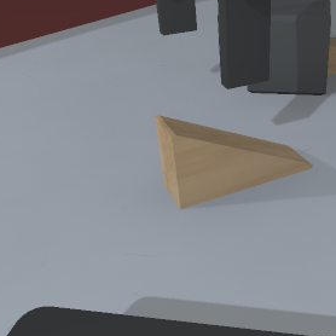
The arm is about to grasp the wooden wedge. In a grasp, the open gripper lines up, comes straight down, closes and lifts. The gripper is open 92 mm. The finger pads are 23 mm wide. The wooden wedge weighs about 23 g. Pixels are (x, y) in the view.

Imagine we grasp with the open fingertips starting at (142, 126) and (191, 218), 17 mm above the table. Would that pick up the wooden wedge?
Yes.
